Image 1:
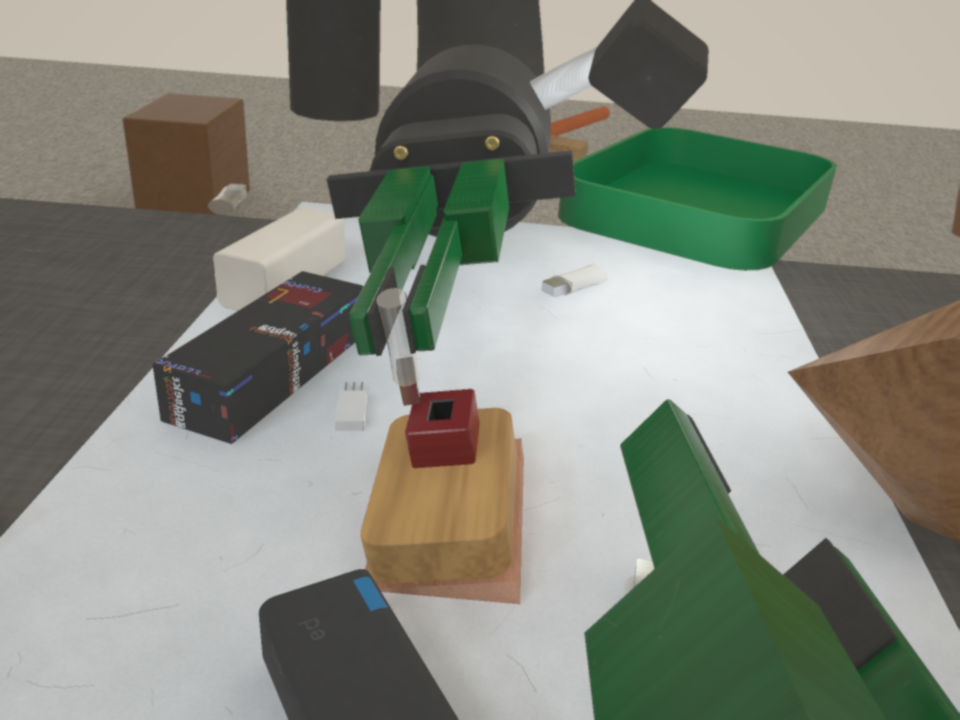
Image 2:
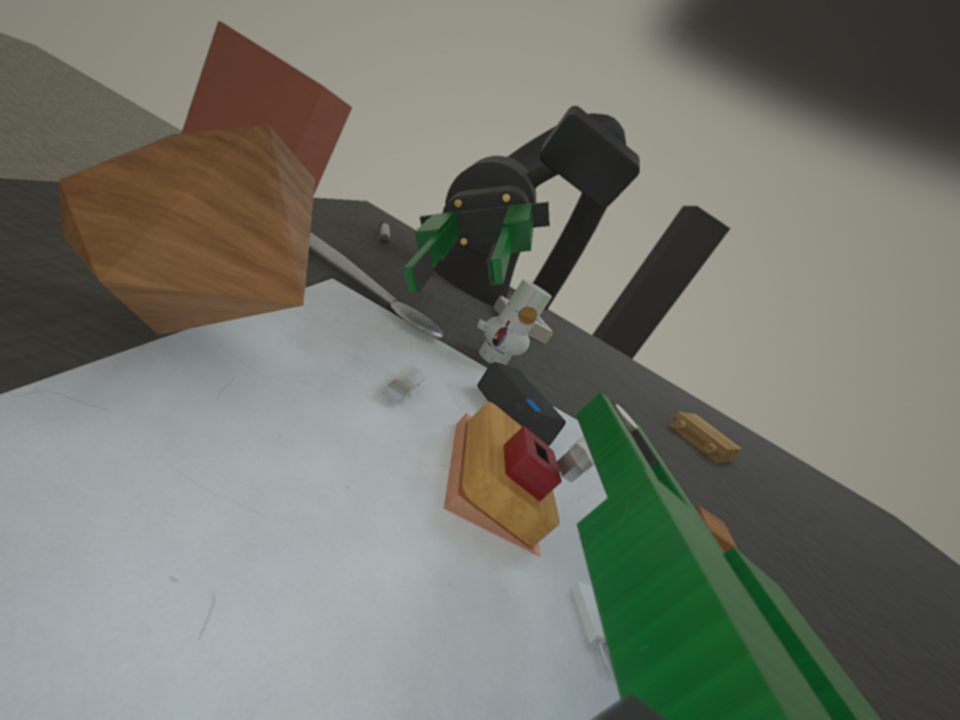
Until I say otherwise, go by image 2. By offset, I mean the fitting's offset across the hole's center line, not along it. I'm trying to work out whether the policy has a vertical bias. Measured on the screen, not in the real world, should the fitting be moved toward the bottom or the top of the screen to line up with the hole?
Top
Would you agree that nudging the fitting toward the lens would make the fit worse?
Yes
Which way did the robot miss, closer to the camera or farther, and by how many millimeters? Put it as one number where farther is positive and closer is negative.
-0.6 mm
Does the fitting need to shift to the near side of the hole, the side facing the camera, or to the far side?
far
